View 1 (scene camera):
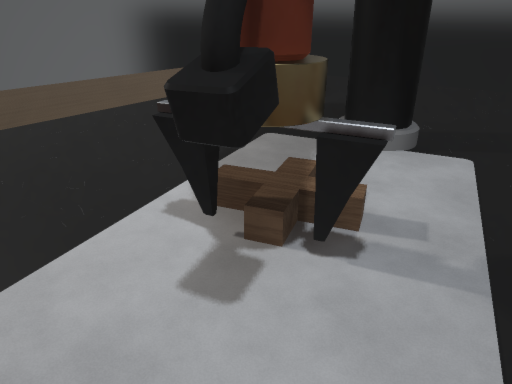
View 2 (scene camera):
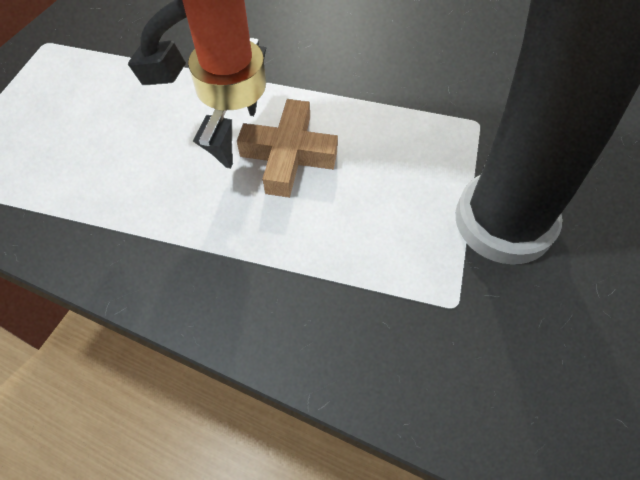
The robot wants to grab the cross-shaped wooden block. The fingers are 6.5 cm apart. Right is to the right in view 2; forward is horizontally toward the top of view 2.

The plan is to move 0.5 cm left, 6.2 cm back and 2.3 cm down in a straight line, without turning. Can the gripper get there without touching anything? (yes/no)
no
